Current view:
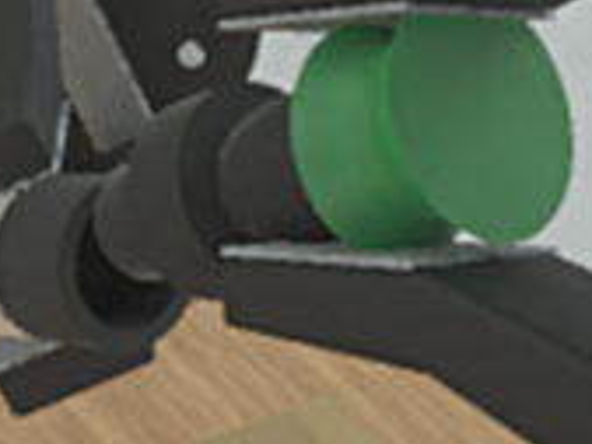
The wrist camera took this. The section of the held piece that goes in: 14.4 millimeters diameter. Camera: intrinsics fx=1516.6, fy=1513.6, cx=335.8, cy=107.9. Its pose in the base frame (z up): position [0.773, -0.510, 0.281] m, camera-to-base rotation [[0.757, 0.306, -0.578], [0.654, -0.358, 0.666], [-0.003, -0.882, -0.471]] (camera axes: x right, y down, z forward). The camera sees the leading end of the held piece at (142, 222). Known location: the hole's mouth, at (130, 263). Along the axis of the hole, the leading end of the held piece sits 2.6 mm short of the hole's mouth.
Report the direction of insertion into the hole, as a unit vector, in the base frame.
[-0.94, 0.00, -0.35]
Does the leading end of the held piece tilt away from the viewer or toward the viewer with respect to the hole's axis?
Away
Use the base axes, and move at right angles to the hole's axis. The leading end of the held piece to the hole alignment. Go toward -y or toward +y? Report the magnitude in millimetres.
1.7 mm -y
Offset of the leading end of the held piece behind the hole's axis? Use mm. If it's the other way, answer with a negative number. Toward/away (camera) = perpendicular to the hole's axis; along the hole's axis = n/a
-0.6
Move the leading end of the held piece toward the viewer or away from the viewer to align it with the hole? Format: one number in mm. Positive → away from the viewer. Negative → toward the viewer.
0.6
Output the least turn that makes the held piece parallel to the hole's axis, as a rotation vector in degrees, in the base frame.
[1, 12, -2]
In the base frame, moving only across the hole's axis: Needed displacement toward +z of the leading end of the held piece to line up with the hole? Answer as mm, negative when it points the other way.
-4.4
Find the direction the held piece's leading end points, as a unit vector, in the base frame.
[-0.84, -0.04, -0.54]
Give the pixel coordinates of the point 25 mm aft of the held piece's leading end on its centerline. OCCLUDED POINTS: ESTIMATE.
(274, 179)
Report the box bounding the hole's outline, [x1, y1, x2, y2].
[74, 195, 182, 330]
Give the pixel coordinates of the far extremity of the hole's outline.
(182, 265)
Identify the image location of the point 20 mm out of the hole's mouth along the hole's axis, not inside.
(239, 271)
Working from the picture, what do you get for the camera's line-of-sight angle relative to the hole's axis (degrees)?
37
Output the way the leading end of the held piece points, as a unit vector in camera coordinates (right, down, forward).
[-0.66, 0.24, 0.71]
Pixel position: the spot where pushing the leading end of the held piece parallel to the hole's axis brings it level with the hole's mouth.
(129, 221)
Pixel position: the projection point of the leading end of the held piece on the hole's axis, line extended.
(143, 264)
